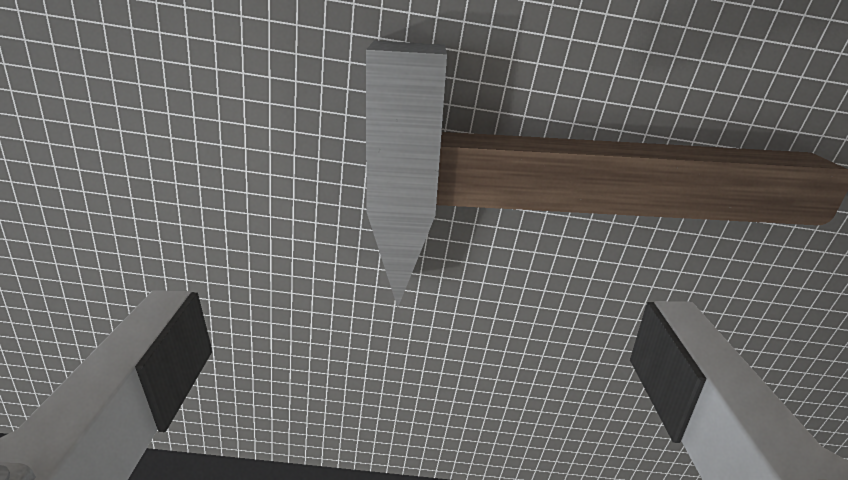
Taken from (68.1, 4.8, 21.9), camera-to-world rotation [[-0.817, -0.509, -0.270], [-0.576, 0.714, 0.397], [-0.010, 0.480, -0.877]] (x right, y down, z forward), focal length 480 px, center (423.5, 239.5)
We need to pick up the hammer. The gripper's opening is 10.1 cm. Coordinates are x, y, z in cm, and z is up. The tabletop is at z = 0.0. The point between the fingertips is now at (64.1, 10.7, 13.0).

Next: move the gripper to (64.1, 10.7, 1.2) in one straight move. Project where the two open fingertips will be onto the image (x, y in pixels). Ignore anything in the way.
(313, 156) and (537, 161)

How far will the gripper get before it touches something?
About 10.8 cm

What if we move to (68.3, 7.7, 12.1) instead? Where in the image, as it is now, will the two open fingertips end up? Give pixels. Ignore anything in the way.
(90, 102) and (586, 112)

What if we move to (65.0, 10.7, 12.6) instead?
(178, 293) and (604, 302)

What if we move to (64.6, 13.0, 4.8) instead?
(256, 224) and (508, 229)

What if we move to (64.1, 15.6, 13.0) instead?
(136, 436) and (503, 444)

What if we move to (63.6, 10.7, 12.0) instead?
(239, 306) and (635, 314)

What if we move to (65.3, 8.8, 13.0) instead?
(191, 237) and (667, 247)

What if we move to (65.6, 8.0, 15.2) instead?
(134, 257) and (753, 270)

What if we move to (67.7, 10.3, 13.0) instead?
(53, 230) and (533, 240)
